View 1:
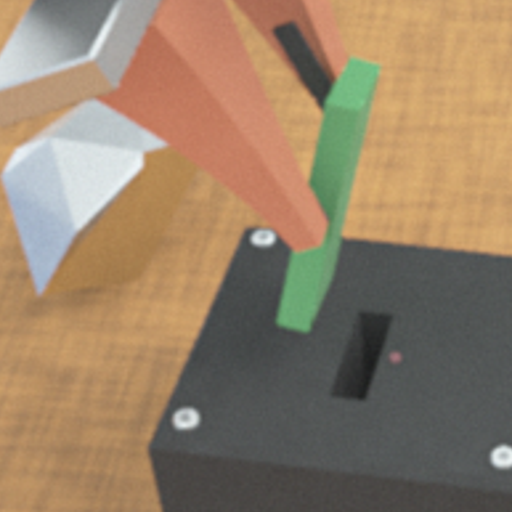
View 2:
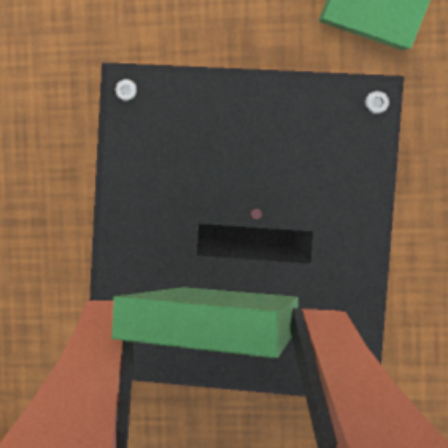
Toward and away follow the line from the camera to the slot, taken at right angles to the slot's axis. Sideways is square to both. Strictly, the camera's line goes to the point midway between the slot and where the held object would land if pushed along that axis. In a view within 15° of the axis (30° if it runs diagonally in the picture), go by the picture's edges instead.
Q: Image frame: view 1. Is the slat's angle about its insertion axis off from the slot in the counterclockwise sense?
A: Yes.
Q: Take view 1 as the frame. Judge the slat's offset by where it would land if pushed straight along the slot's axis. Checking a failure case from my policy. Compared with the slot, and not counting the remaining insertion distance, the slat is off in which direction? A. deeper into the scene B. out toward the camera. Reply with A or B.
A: A
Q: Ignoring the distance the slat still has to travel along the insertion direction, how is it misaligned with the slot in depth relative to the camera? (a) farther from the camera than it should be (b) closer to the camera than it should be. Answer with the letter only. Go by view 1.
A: a
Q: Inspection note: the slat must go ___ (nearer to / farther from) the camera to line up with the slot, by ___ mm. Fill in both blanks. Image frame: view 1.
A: Nearer to, 7 mm
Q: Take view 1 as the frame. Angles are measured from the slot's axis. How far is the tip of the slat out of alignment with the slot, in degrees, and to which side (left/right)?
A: 17 degrees, left
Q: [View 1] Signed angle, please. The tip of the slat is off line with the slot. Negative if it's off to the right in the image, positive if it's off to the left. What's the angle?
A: 17°
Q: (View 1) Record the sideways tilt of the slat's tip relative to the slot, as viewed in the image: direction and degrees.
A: Left, 17°
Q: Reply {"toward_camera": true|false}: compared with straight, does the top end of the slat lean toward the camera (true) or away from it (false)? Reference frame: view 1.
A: {"toward_camera": false}
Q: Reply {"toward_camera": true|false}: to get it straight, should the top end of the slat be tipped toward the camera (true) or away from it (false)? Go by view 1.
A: {"toward_camera": true}
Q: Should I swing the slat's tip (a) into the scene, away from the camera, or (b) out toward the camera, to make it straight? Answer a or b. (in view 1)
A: a
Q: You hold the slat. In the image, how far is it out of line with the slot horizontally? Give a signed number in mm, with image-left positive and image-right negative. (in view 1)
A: +9 mm
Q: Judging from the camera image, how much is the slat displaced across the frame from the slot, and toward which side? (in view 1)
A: 9 mm toward the left
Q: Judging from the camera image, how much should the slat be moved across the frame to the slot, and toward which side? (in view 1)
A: 9 mm toward the right
